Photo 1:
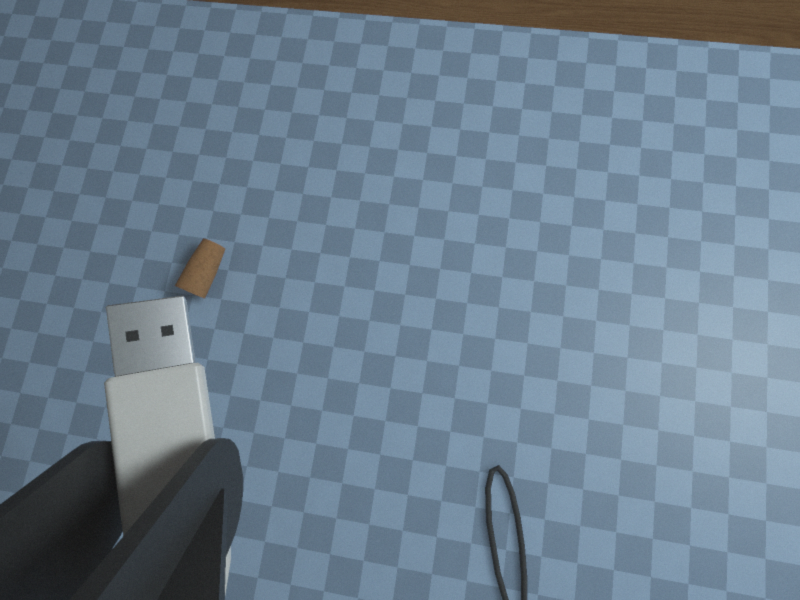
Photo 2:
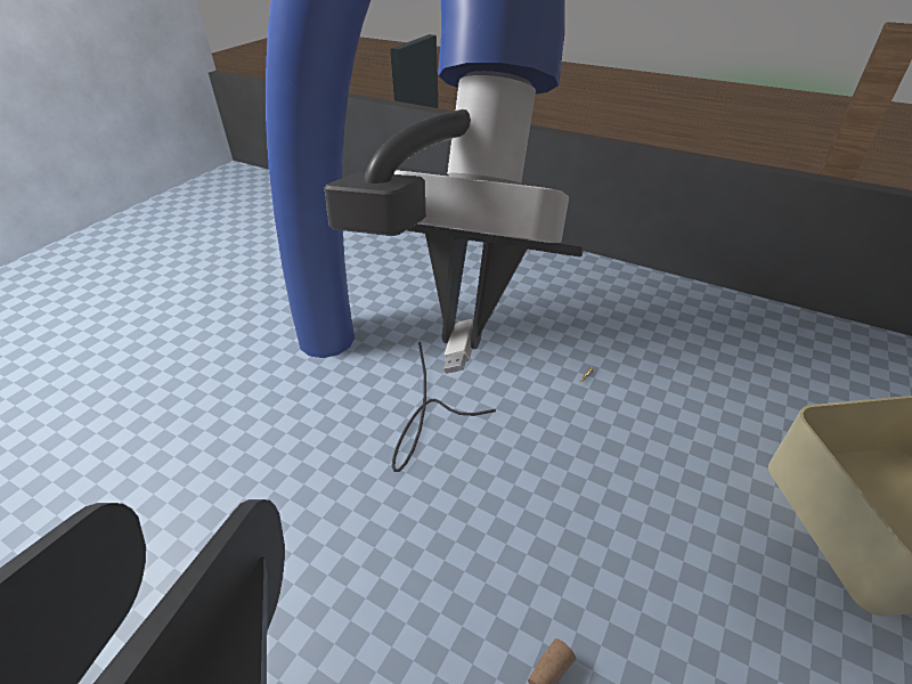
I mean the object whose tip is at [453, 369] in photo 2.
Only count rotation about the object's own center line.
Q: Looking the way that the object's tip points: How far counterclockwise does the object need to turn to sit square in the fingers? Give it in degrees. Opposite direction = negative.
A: 22.1

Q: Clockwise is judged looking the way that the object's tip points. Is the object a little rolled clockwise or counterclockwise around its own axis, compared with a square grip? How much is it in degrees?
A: clockwise, 22.1 deg
